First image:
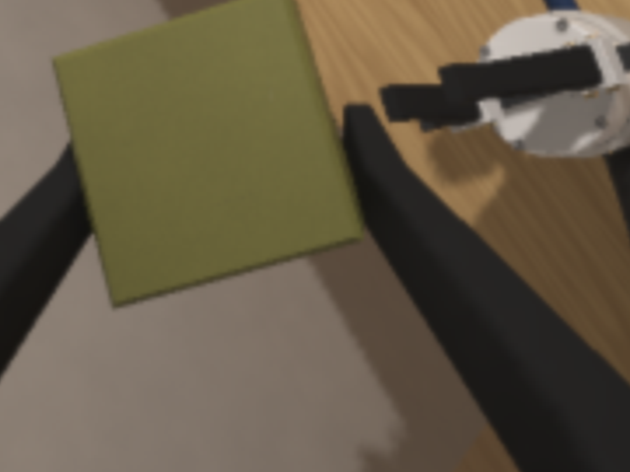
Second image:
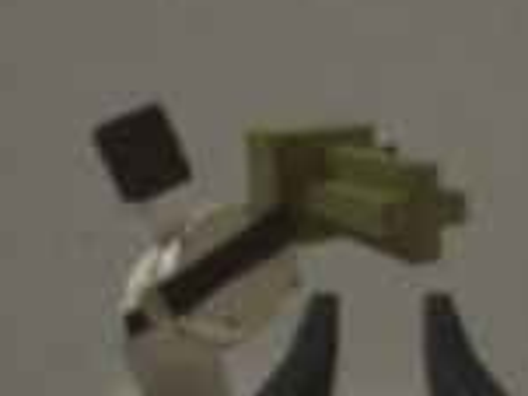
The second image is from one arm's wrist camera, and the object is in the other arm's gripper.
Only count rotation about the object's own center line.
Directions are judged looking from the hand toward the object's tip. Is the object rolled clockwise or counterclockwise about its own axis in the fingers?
Counterclockwise

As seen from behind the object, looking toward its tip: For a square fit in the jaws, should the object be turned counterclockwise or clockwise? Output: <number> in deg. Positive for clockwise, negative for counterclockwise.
+16

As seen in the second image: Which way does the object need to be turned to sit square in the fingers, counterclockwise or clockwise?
Counterclockwise
